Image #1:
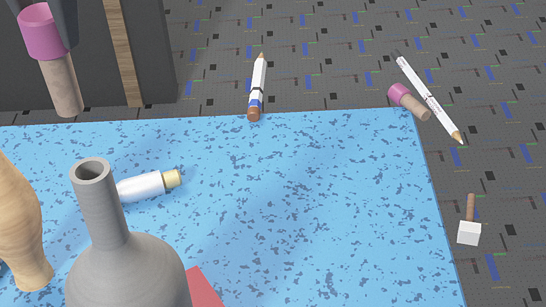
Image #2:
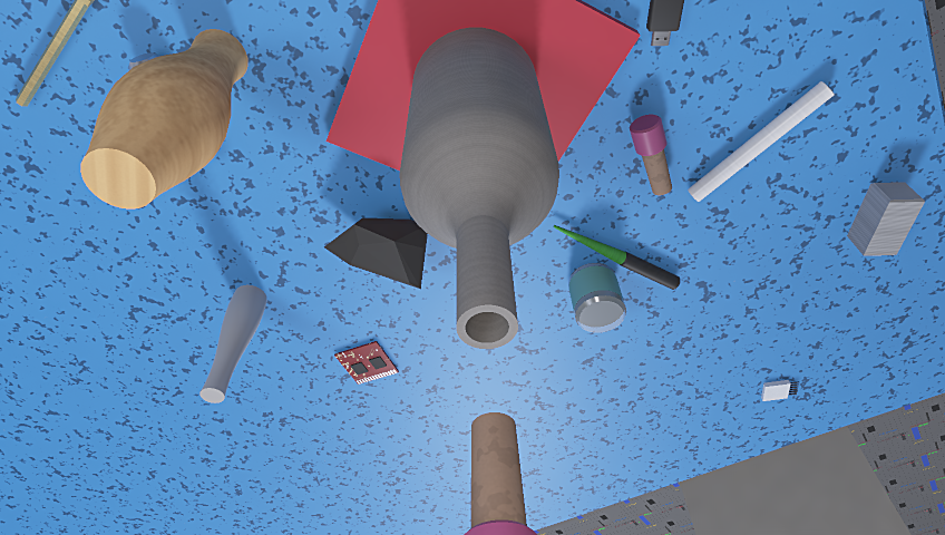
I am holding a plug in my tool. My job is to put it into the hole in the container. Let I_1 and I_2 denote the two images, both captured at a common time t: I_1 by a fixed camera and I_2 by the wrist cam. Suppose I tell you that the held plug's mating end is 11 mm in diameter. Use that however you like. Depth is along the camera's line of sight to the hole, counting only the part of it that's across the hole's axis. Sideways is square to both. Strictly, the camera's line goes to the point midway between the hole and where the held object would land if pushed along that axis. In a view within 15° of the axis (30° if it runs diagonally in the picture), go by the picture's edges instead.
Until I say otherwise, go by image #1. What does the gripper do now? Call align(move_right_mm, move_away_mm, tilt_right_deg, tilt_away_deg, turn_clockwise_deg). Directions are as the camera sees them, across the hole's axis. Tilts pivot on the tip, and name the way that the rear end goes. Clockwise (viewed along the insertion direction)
align(-0.2, 0.2, 0, 0, 0)
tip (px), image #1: [70, 109]
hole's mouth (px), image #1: [89, 170]
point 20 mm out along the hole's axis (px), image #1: [77, 132]
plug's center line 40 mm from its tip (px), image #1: [40, 15]
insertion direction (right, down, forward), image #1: [0.05, 0.75, 0.66]
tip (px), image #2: [493, 426]
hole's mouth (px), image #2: [487, 327]
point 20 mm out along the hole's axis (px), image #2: [490, 385]
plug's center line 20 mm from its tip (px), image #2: [497, 508]
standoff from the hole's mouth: 31.7 mm
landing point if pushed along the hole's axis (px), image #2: [488, 327]
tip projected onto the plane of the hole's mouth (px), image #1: [90, 170]

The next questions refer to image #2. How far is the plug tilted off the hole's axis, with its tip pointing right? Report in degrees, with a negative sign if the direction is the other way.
0.0
